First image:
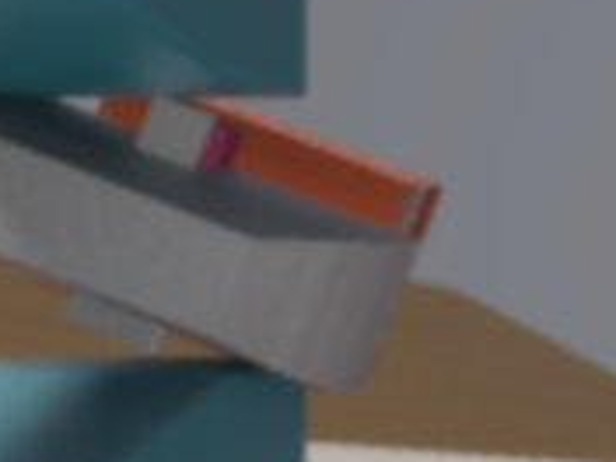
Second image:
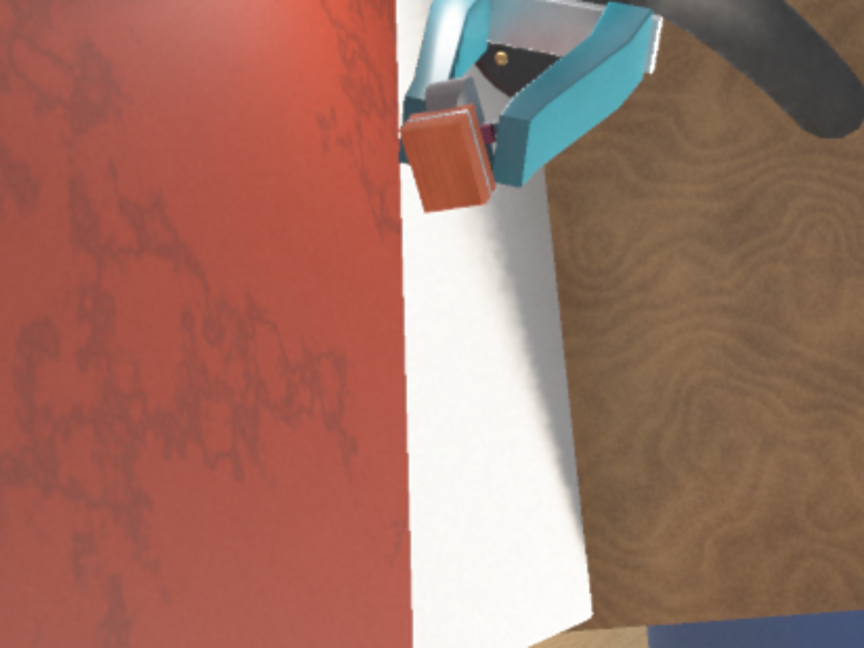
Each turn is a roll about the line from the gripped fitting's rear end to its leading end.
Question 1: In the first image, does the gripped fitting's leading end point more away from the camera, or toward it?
Away
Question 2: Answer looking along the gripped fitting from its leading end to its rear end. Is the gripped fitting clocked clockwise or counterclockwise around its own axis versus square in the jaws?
Counterclockwise
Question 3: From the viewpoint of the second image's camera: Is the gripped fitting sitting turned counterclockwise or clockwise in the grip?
Counterclockwise
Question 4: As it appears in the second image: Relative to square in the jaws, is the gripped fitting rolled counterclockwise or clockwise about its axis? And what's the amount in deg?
Counterclockwise, 22 degrees
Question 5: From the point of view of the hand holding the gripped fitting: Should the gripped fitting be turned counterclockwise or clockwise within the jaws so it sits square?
Counterclockwise
